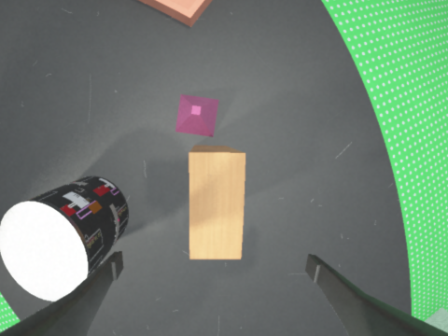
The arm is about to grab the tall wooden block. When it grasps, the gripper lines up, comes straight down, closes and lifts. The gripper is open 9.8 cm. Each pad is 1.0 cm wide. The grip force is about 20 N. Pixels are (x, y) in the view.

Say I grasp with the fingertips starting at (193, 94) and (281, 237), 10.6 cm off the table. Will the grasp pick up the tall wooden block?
No
